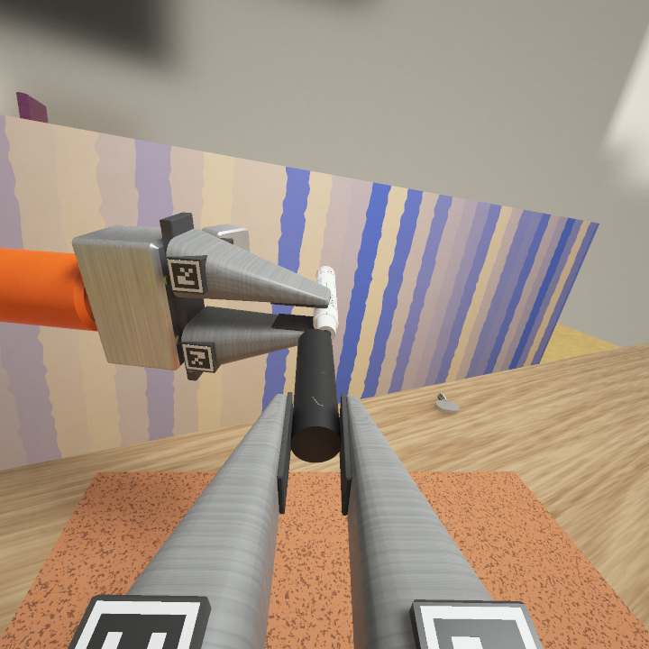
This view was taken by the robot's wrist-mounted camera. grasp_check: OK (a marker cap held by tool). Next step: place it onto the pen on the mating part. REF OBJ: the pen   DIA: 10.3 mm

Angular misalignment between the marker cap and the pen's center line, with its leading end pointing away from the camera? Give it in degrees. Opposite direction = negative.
-1

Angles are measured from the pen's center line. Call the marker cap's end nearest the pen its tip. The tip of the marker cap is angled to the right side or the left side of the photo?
It is angled to the left side.

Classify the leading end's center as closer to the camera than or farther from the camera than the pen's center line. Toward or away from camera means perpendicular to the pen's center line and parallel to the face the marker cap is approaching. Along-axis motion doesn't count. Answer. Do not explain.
closer

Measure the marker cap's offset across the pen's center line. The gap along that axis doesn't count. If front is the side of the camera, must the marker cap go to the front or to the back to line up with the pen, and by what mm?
To the back, 1.6 mm.
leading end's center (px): [315, 343]
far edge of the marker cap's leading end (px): [314, 357]
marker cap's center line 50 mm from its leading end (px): [315, 427]
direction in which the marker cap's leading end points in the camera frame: [-0.03, -0.47, 0.88]
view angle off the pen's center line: 30°

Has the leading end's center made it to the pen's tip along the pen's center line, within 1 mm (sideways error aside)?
no
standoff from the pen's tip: 3.7 mm
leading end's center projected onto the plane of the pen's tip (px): [315, 339]
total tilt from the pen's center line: 2°
